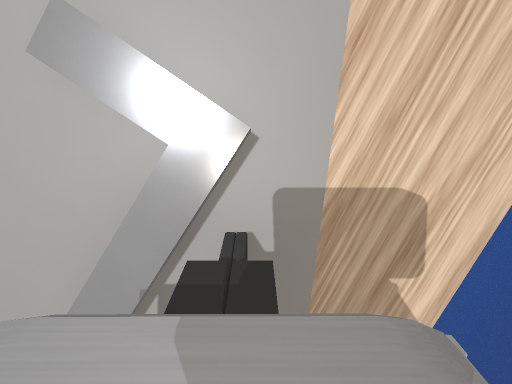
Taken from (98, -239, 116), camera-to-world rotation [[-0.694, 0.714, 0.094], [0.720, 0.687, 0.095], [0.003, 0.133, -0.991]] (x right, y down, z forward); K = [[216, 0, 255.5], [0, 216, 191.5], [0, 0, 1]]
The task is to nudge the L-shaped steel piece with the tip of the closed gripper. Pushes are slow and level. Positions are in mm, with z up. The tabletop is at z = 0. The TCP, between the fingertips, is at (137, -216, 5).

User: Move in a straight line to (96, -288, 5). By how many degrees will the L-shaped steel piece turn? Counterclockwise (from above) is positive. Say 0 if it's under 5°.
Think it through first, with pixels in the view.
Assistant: The push goes from (236, 245) to (186, 89).
In the view, it goes mostly up.
The center of mass is at (144, 179).
The push's line passes right of the center of mass.
Pushing up, right of the center of mass, turns it counterclockwise.
Answer: 24
